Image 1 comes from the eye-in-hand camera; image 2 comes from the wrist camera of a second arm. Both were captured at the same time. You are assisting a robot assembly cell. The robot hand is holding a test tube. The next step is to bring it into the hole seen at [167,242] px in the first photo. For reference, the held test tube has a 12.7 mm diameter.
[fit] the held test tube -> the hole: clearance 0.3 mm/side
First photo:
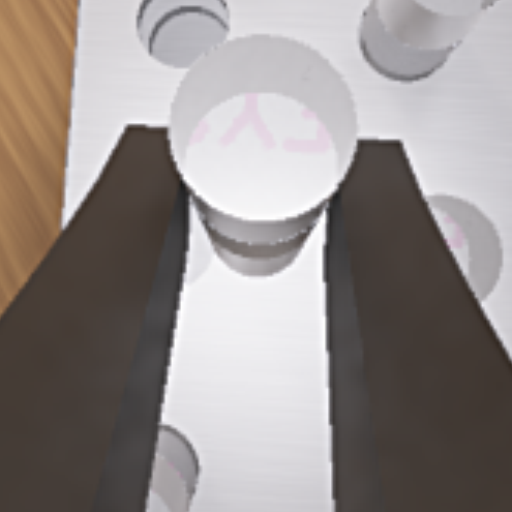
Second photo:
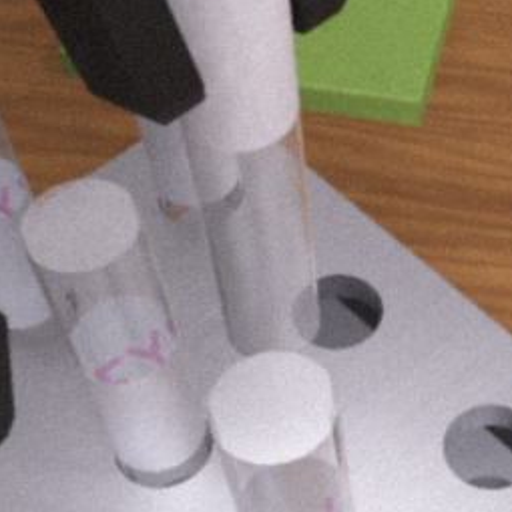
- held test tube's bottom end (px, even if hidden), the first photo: x=257, y=229
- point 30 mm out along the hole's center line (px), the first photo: x=150, y=238
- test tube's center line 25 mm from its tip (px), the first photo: x=258, y=211
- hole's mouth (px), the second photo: x=337, y=311
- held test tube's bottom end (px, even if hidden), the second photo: x=272, y=324
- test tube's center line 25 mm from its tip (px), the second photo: x=254, y=209
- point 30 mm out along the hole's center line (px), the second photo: x=319, y=174
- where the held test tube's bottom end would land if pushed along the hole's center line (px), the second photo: x=282, y=372
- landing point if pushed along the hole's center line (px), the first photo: x=257, y=232

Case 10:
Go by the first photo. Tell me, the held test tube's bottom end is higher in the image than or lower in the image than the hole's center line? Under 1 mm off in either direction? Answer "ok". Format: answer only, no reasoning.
higher

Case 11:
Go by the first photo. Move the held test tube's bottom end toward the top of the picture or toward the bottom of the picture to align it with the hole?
down

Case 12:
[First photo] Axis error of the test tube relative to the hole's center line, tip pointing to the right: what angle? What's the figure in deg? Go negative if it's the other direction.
0

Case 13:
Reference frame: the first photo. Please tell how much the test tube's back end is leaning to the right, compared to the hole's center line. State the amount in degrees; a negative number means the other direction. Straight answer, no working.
0

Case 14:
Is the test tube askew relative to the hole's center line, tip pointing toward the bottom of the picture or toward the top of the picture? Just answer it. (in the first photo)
down
